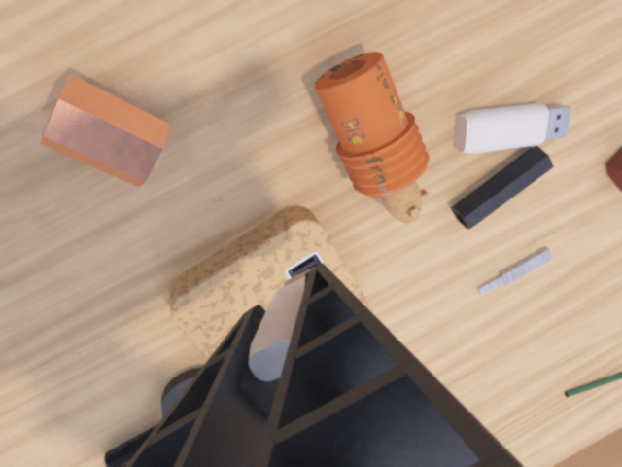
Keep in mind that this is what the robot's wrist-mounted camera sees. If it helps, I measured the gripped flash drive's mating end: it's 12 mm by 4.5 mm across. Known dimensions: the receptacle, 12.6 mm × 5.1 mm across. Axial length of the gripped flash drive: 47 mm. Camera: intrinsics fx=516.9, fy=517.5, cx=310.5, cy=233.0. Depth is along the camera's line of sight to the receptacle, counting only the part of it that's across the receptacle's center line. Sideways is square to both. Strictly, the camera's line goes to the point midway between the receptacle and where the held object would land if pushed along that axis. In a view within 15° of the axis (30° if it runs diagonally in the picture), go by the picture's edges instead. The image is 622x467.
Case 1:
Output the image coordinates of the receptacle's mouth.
(304, 267)

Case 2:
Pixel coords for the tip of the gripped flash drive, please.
(305, 278)

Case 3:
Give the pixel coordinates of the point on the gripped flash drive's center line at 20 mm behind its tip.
(295, 307)

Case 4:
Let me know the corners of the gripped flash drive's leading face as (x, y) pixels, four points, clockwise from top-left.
(285, 280), (318, 264), (325, 276), (292, 292)

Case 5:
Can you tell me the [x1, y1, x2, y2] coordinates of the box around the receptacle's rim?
[286, 253, 322, 281]

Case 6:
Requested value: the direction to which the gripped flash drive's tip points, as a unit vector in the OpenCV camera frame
[0.12, -0.31, 0.94]

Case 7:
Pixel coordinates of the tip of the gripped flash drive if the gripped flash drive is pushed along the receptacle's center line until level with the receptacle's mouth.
(286, 242)

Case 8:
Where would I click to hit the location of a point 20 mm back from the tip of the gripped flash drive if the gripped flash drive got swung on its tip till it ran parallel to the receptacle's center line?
(323, 314)

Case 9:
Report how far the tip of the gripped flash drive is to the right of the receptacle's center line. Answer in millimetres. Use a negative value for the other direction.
-1.6

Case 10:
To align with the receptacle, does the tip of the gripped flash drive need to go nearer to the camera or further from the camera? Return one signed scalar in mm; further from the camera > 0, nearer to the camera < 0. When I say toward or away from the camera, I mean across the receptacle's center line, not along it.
12.9

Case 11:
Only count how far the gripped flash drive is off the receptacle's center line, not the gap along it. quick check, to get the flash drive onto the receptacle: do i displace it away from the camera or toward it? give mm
away from the camera, 12.9 mm

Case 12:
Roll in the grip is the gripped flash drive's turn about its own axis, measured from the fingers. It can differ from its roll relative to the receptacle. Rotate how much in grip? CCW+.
+7.2°

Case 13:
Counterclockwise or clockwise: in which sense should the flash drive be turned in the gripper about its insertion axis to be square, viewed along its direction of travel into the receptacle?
Counterclockwise

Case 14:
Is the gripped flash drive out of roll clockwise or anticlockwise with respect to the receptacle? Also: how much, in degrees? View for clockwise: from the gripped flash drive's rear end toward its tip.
0.2 degrees anticlockwise

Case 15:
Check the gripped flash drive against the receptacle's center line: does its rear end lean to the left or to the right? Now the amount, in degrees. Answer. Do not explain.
17.4 degrees left

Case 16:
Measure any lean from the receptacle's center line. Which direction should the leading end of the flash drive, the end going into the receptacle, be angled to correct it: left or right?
left

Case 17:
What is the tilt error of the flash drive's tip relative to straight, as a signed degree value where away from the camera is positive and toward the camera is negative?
+16.0°
